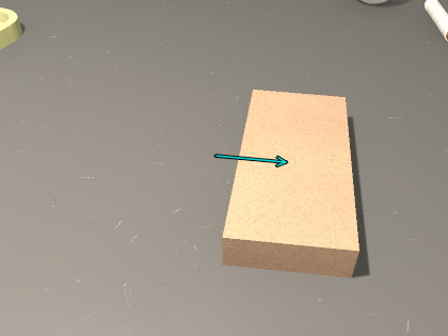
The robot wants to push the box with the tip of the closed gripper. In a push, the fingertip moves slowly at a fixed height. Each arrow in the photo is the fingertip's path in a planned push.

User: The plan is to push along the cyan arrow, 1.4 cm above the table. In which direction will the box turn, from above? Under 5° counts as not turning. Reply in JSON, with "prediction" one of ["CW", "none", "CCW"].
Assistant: {"prediction": "none"}
